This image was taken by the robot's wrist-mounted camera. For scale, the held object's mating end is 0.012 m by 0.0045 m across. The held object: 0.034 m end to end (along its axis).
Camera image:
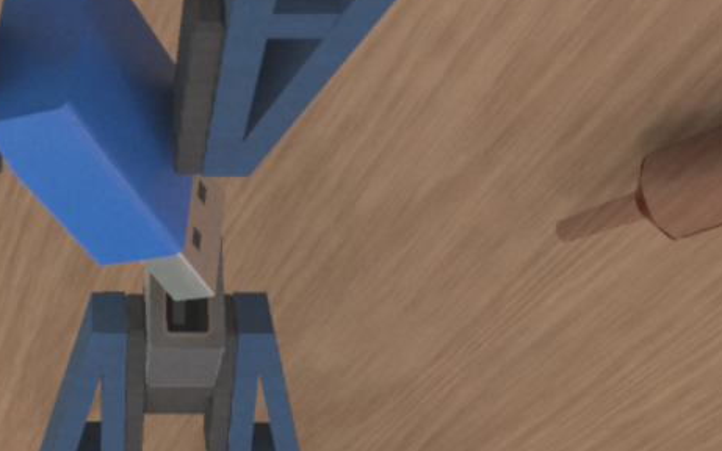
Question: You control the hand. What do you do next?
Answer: Swing the held object's back end 28 degrees to the right and 2 degrees toward the viewer, pivoting on its tip. Turn it 6 degrees anticlockwise, as seen from its back end. Shift the held object 0.8 mm to the left and 3.9 mm away from the viewer. Then slide it straight in.

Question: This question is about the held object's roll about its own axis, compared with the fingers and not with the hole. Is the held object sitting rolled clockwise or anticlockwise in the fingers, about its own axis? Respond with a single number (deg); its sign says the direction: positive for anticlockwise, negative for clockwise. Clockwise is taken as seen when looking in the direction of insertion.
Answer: -8
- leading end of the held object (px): (200, 247)
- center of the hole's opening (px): (186, 283)
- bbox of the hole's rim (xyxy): [164, 234, 209, 333]
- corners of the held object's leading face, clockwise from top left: (186, 200), (226, 194), (215, 297), (174, 302)
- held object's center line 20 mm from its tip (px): (113, 136)
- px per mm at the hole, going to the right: 8.7
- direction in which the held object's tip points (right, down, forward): [0.46, 0.40, 0.79]
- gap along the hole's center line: 17.8 mm
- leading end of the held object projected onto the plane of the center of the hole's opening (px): (187, 315)
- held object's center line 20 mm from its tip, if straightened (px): (220, 147)
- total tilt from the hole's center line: 28 degrees
